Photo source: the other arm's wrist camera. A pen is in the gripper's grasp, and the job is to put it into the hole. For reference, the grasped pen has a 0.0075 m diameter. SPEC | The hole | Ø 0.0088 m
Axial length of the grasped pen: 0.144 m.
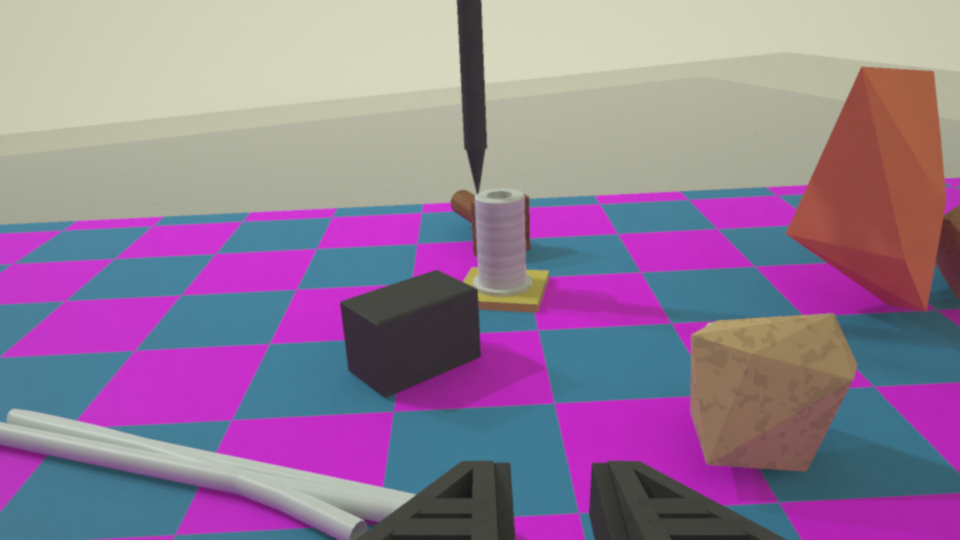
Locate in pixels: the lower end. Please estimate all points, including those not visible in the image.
(477,193)
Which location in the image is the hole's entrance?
(499,194)
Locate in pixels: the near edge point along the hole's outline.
(499,198)
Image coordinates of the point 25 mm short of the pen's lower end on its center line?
(474,118)
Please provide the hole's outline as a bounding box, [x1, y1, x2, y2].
[486, 191, 512, 198]
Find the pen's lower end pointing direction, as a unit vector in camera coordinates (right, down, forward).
[0.04, 0.92, 0.38]
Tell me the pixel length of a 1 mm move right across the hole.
3.0
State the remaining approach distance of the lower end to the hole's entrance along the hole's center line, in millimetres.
0.9 mm
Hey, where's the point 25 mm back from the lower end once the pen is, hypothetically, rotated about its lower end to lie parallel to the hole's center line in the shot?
(474,118)
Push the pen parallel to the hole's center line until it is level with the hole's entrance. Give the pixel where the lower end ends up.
(477,196)
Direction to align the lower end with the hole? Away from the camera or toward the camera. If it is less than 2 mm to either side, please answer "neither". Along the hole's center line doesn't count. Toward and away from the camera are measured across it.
neither
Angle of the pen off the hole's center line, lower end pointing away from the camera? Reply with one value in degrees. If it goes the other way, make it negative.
0
